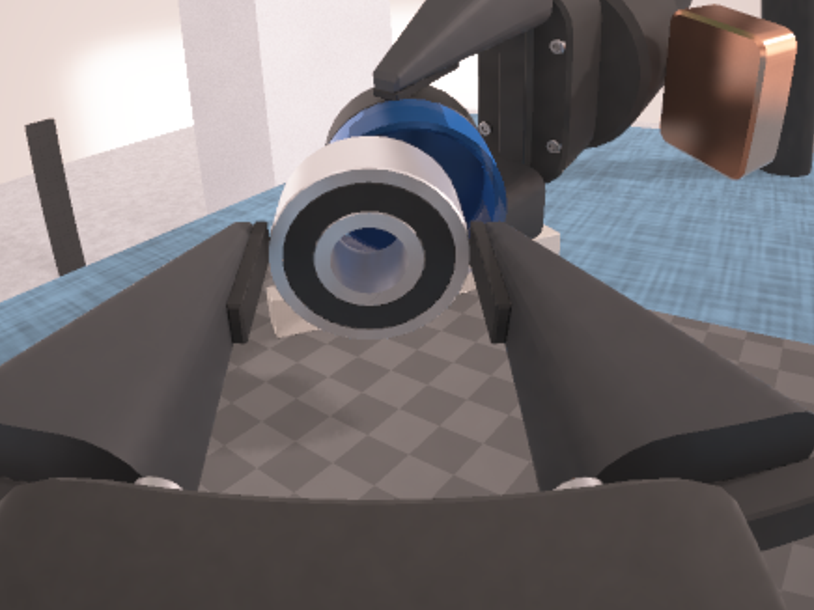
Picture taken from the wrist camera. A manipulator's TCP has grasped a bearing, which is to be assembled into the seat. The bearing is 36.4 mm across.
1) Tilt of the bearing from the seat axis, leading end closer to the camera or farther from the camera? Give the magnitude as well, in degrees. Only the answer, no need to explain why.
0°
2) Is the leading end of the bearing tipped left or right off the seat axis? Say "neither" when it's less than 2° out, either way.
neither
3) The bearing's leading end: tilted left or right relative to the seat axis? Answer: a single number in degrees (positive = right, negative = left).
0
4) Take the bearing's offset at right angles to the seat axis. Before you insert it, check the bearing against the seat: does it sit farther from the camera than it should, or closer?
Closer
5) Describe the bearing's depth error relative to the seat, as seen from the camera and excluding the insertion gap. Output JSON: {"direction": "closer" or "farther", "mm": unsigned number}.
{"direction": "closer", "mm": 4}
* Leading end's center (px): x=369, y=221
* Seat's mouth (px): x=411, y=213
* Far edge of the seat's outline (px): x=415, y=284
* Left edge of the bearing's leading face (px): x=279, y=227
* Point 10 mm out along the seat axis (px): x=414, y=236
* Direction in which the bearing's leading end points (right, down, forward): [0.01, -0.40, 0.92]
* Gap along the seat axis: 9 mm
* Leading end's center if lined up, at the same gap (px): x=414, y=234
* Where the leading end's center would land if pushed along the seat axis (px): x=369, y=201
